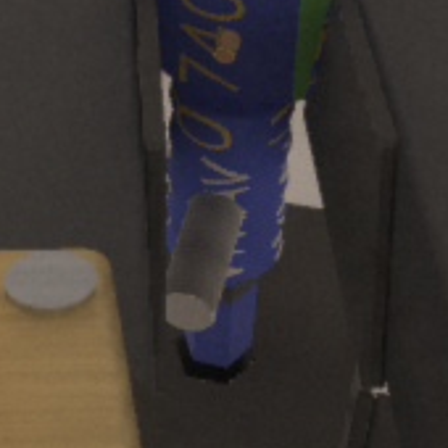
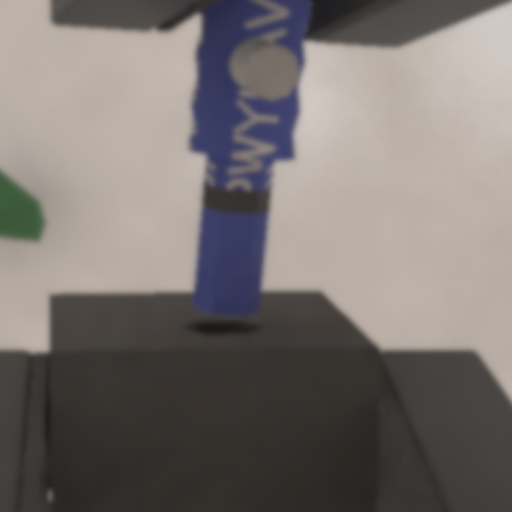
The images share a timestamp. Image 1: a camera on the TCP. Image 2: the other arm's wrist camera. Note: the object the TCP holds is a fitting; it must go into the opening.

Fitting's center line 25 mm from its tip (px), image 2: x=253, y=24
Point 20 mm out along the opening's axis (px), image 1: x=206, y=187
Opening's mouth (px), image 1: x=215, y=349
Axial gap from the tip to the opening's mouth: 1.6 mm
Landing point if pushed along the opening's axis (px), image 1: x=217, y=350
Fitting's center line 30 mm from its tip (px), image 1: x=232, y=100

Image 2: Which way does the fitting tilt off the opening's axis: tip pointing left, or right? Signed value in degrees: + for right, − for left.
-5

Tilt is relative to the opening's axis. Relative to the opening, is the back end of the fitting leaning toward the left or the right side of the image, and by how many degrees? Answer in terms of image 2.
Toward the right side, 5 degrees
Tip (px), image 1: x=217, y=338
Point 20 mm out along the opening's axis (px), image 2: x=223, y=100
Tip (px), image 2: x=225, y=309

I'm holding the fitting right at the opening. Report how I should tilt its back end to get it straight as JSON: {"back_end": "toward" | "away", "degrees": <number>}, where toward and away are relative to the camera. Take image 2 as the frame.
{"back_end": "away", "degrees": 2}

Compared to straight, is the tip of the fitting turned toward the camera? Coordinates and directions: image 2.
No
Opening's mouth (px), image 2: x=222, y=326

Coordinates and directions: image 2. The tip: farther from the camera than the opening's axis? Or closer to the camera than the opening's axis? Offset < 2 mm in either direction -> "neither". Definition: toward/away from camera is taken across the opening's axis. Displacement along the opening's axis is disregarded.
neither

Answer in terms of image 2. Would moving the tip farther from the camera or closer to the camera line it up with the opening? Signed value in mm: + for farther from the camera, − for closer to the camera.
0.1
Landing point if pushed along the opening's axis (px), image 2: x=225, y=326
